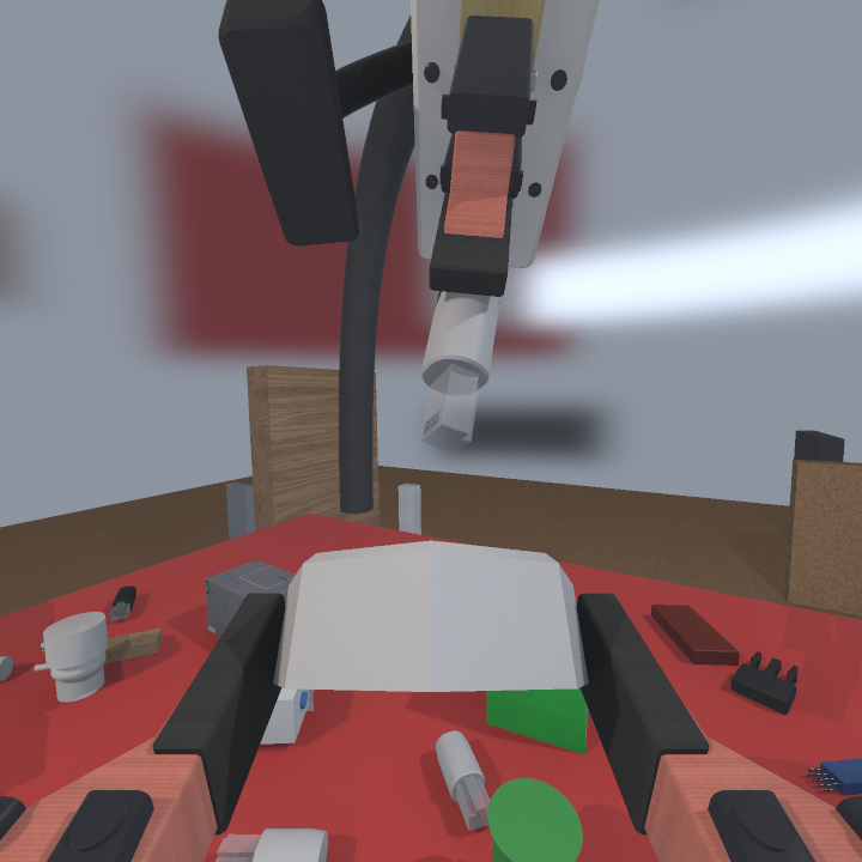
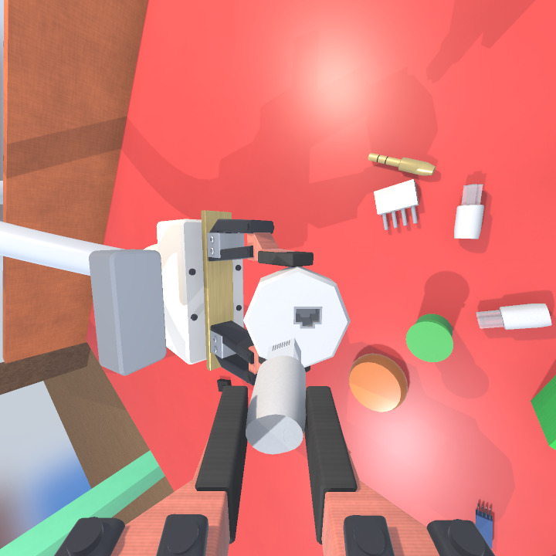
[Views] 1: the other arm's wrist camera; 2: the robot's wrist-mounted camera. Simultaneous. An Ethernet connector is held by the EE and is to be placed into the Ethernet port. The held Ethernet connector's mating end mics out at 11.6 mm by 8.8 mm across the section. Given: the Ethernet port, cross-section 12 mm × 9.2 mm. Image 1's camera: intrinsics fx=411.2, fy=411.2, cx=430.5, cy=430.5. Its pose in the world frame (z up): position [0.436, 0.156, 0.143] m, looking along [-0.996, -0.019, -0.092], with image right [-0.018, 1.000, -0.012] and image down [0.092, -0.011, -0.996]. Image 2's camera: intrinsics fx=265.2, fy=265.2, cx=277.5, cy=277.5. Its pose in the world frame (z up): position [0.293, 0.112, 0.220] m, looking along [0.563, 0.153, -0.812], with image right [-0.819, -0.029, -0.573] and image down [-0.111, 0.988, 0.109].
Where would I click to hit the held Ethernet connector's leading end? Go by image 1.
[443, 438]
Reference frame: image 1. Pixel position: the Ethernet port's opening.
[414, 579]
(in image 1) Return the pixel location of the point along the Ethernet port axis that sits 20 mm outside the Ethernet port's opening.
[416, 489]
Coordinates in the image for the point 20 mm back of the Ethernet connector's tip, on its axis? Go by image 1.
[457, 360]
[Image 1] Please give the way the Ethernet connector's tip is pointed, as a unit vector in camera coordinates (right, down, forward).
[-0.18, 0.90, -0.40]
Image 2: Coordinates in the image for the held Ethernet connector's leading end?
[284, 348]
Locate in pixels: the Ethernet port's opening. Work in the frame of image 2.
[307, 315]
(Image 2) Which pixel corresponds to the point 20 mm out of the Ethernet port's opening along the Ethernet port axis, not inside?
[312, 329]
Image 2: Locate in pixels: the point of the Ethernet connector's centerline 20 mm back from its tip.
[280, 382]
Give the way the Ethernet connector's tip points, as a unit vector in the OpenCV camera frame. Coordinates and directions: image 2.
[0.10, -0.32, 0.94]
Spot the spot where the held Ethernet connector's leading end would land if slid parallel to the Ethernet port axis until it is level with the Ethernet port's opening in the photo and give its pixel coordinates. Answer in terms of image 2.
[283, 326]
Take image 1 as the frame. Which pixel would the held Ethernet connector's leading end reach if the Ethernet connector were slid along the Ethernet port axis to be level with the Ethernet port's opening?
[445, 567]
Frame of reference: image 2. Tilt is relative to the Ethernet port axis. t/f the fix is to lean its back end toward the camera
true
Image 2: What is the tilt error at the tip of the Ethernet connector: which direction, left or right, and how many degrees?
Right, 7.6°
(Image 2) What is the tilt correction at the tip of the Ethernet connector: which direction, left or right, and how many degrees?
Left, 7.6°
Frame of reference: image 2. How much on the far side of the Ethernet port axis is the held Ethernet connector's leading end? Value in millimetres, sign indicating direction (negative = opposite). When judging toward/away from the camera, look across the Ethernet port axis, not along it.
3
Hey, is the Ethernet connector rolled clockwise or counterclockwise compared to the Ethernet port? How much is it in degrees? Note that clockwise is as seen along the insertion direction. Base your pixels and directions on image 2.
counterclockwise, 24.6°
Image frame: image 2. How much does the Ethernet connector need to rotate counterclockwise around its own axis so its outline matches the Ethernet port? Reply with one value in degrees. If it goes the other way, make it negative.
-24.6
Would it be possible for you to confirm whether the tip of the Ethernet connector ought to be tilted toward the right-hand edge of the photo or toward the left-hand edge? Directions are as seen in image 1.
It ought to be tilted toward the right-hand edge.
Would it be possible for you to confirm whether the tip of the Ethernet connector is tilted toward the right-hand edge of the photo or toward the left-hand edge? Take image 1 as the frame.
It is tilted toward the left-hand edge.
